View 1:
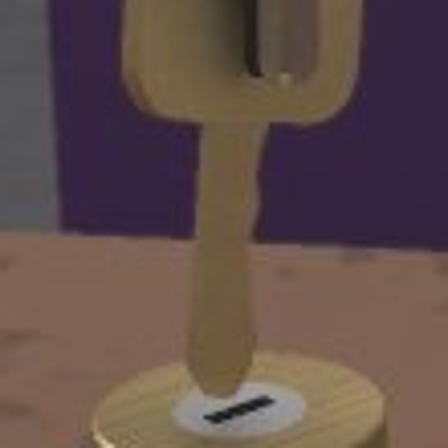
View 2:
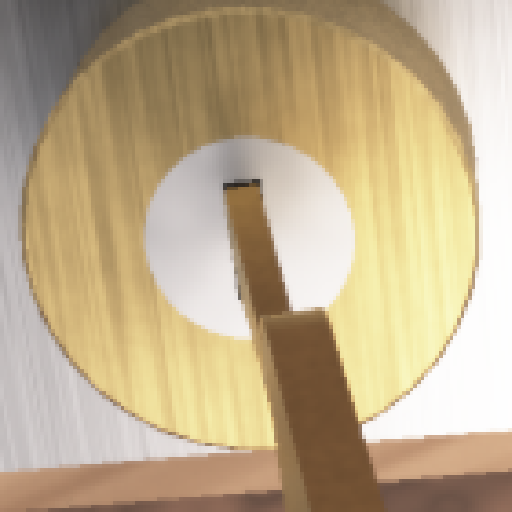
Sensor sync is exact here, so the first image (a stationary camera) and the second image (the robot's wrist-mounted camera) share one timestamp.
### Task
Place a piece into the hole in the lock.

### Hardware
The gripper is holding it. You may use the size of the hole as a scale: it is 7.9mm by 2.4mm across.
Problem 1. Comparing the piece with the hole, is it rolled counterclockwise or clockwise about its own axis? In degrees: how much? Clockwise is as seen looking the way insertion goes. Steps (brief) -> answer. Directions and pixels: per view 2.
Across its tip, its midline runs from (225, 217) to (258, 211)
Matched to the hole, that would run from (225, 217) to (258, 212)
So it's rolled about 0°
So: 0°
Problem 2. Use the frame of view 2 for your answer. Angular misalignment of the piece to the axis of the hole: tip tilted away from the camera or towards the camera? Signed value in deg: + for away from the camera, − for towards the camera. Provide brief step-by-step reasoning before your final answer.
Tip at (242, 214)
30 mm back along its center line: (316, 505)
If it were straight, that would be at (199, 389)
The difference has a component of 97.0 px away from the camera
At about 17.78 px/mm, that's 97.0 / 17.78 = 5.5 mm
Its tail end leans asin(5.5 / 30) = 11° that way, so its tip points towards the camera
So: -11
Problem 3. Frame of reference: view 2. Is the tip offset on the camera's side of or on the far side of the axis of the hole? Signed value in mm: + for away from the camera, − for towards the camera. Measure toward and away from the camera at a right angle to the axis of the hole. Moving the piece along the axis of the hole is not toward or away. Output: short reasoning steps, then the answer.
View 2: tip at (242, 214), hole at (249, 240)
View 1: tip at (219, 396), hole at (240, 410)
Let g be the gap along the axis, d the offset away from view 2's camera, and s the offset to the right in view 2
s ≈ -0.8 mm
In view 2 it looks -1.4 mm out along the axis: 0.31 g + 0.95 d + 0.01 s = -1.4
In view 1 it looks 1.5 mm out along the axis: 0.91 g + 0.11 d + 0.4 s = 1.5
Solving: g = 2.3 mm, d = -2.2 mm
So: -2.2
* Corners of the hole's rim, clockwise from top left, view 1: (201, 417), (264, 395), (278, 402), (215, 425)
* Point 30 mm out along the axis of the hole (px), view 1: (227, 133)
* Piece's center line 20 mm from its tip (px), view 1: (233, 199)
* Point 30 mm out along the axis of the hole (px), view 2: (209, 416)
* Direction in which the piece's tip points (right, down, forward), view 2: [-0.15, -0.61, 0.78]
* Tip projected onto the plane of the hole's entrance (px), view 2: (244, 204)
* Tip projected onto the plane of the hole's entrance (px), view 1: (220, 417)
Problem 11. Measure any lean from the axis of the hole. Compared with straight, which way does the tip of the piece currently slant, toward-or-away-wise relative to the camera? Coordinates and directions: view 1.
Toward the camera
